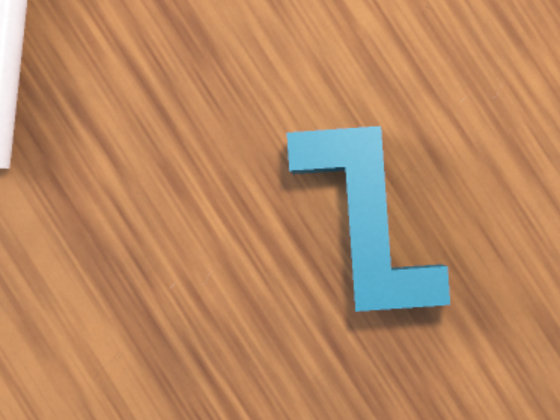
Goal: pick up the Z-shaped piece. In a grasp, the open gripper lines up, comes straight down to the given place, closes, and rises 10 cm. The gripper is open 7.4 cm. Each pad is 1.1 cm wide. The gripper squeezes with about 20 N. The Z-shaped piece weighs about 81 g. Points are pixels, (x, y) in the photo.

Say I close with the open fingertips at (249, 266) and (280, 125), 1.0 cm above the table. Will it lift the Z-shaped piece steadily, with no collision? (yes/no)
no
